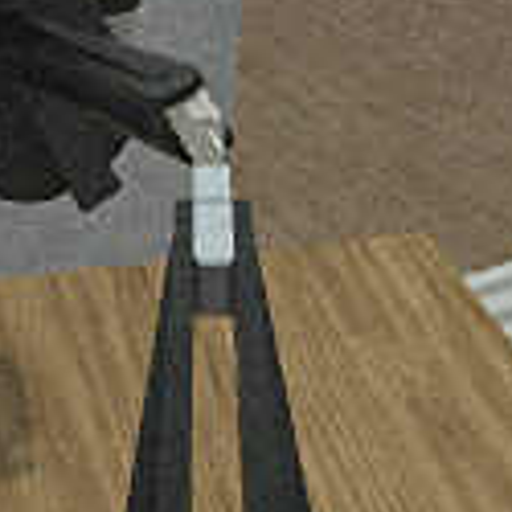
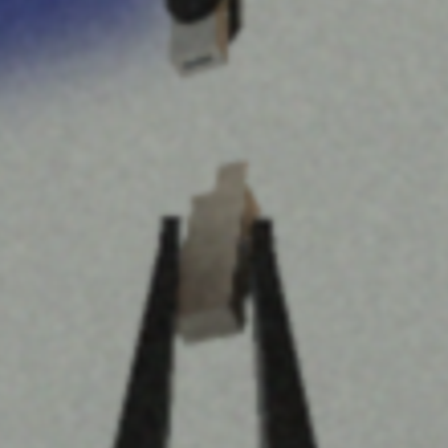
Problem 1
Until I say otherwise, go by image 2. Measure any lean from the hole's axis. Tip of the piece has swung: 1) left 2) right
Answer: 2
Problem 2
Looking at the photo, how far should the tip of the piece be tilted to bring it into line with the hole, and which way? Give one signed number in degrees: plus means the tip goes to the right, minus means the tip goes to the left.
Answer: -6°
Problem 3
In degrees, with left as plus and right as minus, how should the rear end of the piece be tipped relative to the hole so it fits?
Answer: -6°
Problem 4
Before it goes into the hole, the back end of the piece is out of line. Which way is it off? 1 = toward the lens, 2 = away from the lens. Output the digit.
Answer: 1
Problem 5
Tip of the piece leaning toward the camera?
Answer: No
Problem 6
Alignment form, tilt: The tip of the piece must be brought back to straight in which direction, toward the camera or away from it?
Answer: The tip must be brought back 13° toward the camera.
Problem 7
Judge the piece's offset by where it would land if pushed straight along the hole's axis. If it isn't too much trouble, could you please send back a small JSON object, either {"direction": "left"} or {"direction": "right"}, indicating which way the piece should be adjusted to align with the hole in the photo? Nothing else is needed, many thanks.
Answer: {"direction": "left"}
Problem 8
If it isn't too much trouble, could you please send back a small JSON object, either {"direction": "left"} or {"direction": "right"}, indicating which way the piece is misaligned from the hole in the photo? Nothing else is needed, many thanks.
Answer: {"direction": "right"}
